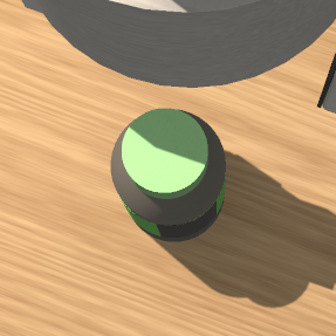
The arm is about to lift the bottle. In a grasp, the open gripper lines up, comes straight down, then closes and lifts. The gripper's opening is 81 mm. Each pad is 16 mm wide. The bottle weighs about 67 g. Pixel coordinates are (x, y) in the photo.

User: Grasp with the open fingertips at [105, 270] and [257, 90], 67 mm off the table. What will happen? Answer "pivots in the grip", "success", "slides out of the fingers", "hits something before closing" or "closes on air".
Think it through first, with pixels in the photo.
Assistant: Way in: clear.
The fingers overlap it by 21 mm from their tips.
Width at the pads: 33 mm
Once gripped, the pads press on it about 30° from head-on.
Weight: about 67 g
Center of mass: [170, 175], 7 mm horizontally from the middle of where it's gripped
The pads can hold that.
Answer: success
